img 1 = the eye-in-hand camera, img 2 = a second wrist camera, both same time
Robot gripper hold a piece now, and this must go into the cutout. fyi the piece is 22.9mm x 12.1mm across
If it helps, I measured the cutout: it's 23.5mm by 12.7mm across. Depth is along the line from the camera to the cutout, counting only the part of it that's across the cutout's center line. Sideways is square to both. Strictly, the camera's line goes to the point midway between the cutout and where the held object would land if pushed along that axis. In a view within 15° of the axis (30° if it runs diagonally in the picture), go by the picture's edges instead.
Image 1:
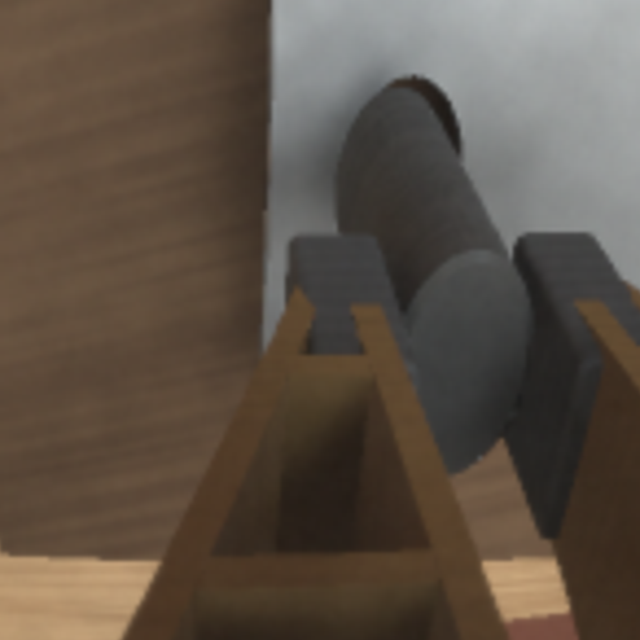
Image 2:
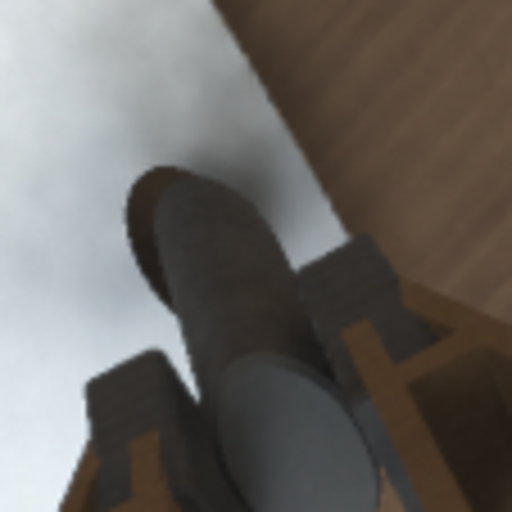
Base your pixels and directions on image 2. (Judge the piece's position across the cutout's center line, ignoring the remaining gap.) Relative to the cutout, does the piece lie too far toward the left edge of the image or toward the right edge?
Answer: It lies too far toward the right edge.

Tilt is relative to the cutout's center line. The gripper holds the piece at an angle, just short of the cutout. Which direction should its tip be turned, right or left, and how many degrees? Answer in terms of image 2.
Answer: Left, 3 degrees

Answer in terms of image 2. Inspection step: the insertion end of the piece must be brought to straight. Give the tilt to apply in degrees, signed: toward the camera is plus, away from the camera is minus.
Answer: -4°

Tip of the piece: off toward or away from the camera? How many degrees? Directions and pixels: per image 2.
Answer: Toward, 4°

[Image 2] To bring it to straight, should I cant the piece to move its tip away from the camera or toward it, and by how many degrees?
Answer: Tip away from the camera, 4°
